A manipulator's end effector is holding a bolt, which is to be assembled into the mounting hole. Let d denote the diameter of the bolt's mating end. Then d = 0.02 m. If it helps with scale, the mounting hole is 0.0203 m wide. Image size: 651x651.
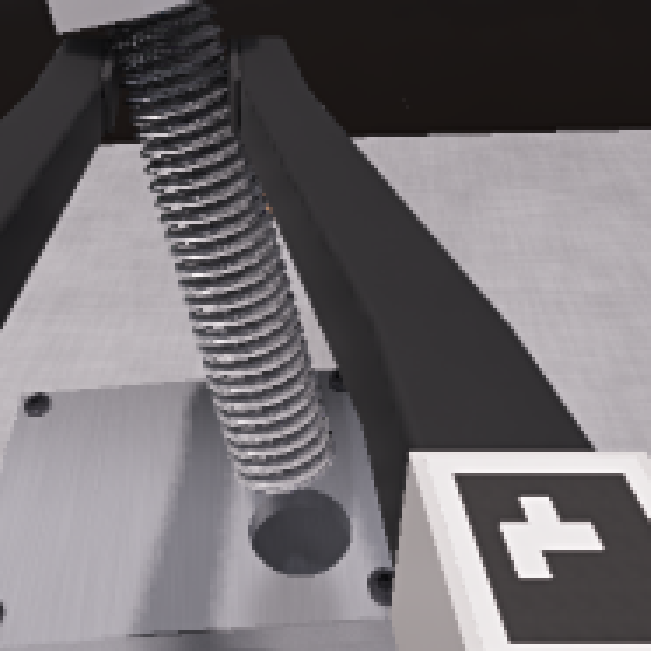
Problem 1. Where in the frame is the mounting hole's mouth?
(299, 529)
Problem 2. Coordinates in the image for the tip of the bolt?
(285, 460)
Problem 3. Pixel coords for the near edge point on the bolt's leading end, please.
(286, 492)
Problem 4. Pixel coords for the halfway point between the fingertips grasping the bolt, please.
(174, 62)
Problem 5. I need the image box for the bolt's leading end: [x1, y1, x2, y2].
[239, 429, 332, 493]
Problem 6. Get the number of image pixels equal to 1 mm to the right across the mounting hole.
5.1
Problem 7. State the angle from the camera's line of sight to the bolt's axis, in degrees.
55°
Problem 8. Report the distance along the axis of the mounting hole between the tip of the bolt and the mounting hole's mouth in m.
0.020 m
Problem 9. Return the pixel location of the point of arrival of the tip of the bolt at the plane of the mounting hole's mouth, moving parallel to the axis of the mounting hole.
(293, 536)
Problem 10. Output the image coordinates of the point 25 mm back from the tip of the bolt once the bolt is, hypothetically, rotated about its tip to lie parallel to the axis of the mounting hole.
(275, 352)
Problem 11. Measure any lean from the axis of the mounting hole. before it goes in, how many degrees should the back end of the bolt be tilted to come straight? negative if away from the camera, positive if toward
+11°
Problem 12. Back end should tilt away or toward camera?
toward
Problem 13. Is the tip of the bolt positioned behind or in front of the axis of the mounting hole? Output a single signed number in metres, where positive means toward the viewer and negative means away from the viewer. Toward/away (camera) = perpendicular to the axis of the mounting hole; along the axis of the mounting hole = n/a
0.002
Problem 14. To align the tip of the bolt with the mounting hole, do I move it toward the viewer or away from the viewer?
Away
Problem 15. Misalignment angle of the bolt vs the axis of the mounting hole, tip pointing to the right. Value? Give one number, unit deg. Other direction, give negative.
10
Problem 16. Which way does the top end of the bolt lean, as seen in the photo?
Left
